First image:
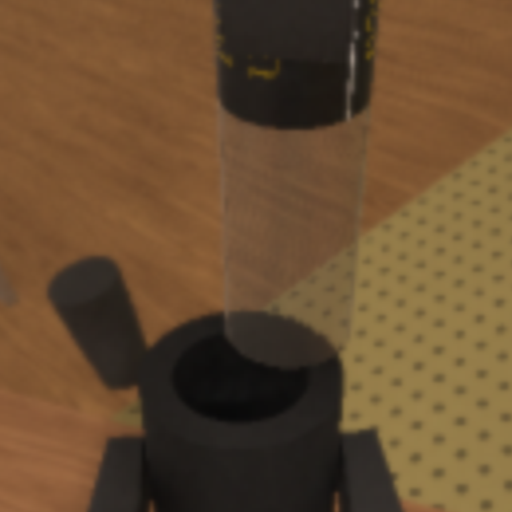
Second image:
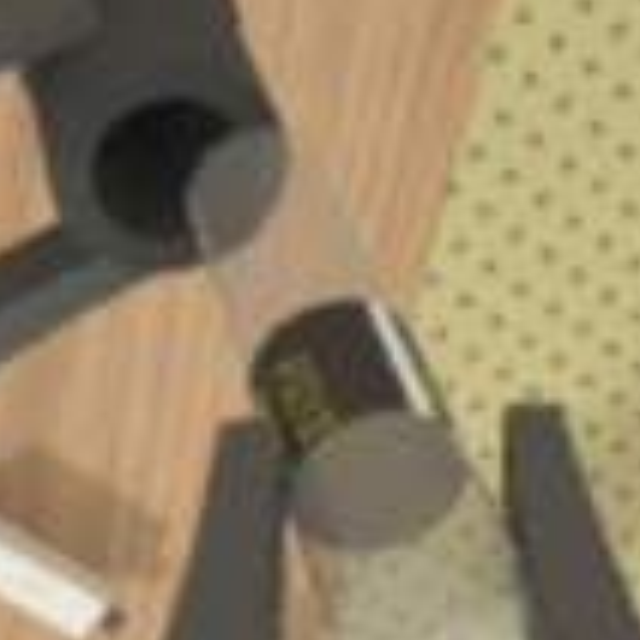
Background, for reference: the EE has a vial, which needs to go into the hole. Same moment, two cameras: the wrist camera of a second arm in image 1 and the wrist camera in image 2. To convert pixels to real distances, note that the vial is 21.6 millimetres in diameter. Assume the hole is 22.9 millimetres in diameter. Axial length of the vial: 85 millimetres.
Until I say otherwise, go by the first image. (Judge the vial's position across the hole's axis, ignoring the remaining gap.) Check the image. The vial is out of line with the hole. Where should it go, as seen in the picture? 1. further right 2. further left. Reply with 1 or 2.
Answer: 2

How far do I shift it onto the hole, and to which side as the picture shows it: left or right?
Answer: 8.0 mm to the left

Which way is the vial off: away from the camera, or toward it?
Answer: away

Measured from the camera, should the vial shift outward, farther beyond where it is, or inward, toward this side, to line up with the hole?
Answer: Inward
